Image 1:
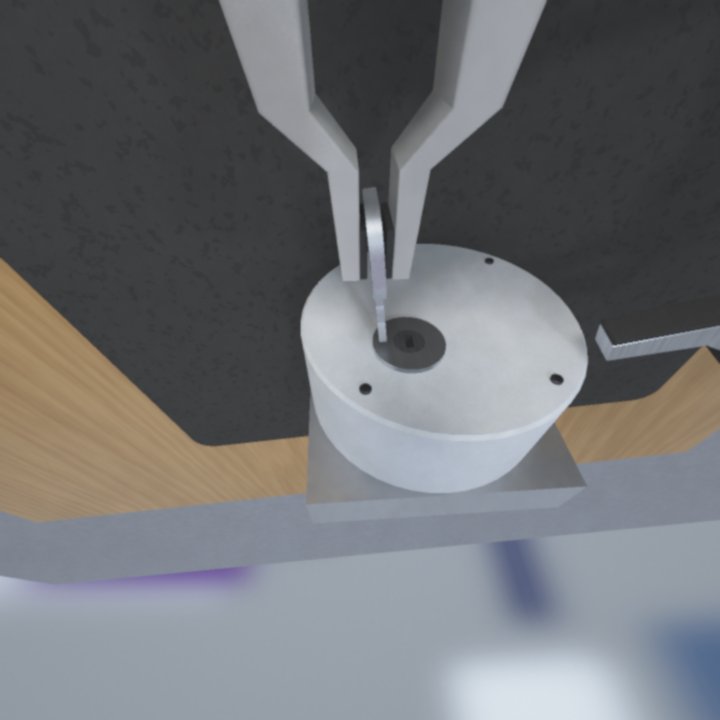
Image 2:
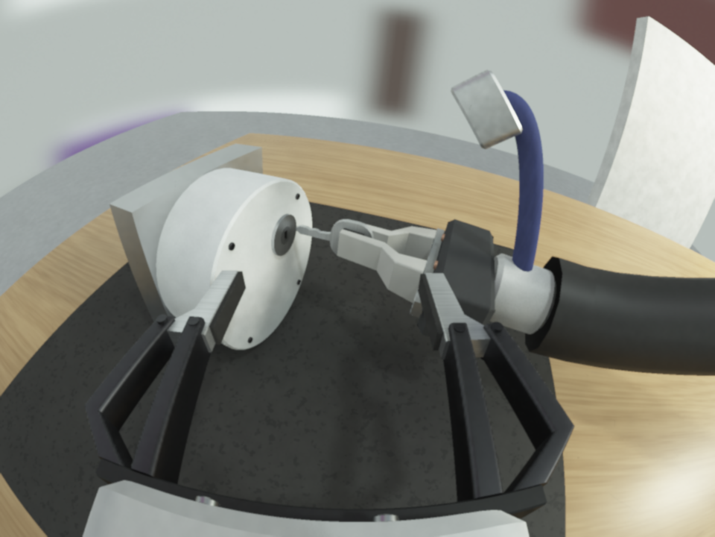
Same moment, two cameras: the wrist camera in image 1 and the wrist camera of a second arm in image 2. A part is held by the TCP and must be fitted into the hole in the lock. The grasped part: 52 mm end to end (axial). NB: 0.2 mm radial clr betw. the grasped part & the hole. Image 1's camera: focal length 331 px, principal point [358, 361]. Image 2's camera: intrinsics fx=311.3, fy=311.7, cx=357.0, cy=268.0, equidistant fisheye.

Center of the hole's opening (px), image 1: [409, 341]
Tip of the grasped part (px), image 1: [382, 339]
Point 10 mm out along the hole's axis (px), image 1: [412, 321]
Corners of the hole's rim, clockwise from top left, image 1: [403, 335], [411, 334], [414, 347], [406, 347]
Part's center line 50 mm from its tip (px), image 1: [371, 205]
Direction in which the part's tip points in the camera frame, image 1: [0.11, 0.65, 0.75]
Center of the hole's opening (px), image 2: [285, 235]
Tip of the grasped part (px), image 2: [296, 228]
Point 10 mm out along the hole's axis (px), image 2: [298, 239]
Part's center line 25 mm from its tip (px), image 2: [331, 235]
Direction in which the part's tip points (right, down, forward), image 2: [-0.96, -0.24, 0.14]
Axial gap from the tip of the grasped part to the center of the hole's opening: 2 mm
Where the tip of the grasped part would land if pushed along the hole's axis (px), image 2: [293, 227]
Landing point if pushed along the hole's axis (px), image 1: [382, 344]

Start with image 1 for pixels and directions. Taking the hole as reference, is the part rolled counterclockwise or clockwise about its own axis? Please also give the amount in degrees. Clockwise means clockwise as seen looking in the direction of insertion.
Clockwise, 1°

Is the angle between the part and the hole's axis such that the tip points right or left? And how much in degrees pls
Right, 7°

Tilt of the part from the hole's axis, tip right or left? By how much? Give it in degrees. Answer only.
Right, 7°

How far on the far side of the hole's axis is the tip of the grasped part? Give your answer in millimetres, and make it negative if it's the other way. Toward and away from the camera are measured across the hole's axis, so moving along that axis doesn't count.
-3

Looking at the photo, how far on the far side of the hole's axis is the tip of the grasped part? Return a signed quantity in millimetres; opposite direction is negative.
-3

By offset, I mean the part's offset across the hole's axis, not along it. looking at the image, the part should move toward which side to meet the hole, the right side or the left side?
the right side

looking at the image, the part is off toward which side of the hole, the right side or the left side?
the left side
